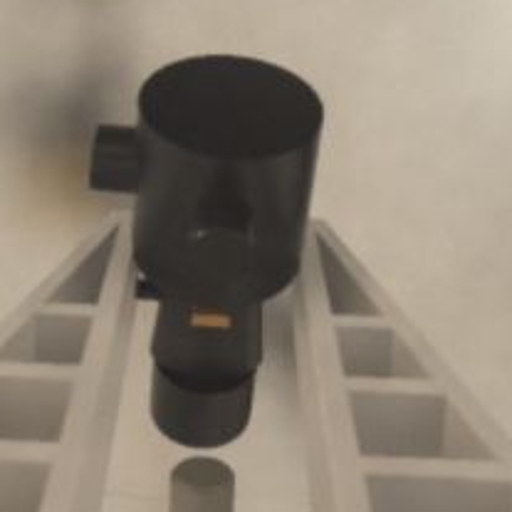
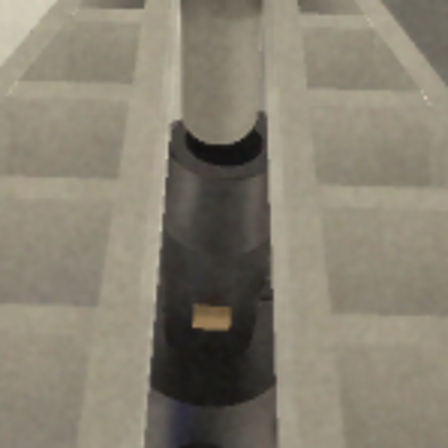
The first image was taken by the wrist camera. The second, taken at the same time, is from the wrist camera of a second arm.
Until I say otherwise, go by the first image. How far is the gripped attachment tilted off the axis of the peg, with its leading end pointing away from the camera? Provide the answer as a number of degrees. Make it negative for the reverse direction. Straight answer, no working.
21.8

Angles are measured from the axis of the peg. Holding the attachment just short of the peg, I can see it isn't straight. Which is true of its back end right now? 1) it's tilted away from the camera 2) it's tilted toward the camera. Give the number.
2

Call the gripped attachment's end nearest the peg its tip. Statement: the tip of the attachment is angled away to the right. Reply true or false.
false

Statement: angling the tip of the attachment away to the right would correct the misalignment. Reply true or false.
true

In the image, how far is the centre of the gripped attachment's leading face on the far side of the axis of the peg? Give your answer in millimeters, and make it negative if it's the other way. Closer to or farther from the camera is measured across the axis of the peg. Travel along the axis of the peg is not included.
1.6

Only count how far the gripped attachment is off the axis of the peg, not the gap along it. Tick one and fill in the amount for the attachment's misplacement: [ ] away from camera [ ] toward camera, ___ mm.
Away from camera, 1.6 mm
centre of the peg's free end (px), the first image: (202, 471)
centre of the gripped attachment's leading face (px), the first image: (200, 407)
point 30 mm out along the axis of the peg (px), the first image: (211, 240)
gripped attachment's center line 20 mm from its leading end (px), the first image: (212, 289)
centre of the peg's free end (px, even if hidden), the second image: (219, 113)
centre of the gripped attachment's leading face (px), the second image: (223, 141)
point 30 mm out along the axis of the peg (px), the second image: (215, 260)
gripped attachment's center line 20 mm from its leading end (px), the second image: (211, 291)
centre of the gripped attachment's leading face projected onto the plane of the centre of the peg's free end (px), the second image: (225, 100)
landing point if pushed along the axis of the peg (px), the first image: (198, 464)

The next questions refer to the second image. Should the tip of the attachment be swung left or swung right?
It should be swung left.
